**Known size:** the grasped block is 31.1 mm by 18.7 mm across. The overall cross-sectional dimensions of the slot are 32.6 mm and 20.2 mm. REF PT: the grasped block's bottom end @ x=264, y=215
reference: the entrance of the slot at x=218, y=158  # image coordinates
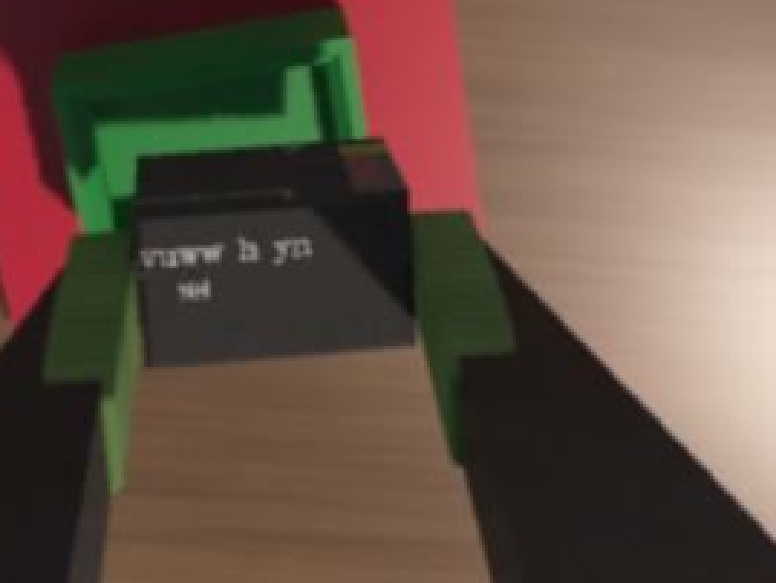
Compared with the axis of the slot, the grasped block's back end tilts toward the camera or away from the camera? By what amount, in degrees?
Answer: 8° toward
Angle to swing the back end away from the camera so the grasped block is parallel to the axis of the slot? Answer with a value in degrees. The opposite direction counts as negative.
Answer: 8
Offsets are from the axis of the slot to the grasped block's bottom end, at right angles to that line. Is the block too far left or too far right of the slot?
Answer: right
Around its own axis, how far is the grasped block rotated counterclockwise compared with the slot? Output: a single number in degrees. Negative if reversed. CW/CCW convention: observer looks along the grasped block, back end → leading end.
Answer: -6
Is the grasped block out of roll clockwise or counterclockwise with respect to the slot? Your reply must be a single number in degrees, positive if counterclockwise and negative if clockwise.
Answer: -6
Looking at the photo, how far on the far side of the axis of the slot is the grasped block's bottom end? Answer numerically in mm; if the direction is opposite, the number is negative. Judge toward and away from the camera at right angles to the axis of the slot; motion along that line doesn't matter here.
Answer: 3
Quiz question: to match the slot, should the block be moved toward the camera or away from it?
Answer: Toward it
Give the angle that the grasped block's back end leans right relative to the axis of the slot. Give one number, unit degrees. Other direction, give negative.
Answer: 1
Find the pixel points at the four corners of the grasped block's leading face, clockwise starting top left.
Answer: x=144, y=159, x=375, y=141, x=382, y=269, x=154, y=287
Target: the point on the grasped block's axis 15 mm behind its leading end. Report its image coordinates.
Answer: x=271, y=256
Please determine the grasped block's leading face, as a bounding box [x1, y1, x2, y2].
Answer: [144, 141, 382, 287]
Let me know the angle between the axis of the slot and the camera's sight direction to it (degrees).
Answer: 24
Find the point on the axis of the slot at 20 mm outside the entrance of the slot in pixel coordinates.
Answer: x=221, y=227
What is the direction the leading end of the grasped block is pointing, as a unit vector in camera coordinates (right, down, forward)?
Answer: [-0.06, -0.16, 0.99]
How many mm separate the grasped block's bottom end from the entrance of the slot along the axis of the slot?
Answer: 12 mm
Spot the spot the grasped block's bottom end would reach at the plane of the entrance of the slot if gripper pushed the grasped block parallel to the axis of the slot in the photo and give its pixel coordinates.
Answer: x=260, y=174
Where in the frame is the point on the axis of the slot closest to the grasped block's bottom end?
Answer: x=220, y=197
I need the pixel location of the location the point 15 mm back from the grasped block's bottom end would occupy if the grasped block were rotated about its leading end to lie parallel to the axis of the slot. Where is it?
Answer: x=269, y=272
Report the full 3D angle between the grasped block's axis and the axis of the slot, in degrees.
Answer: 8
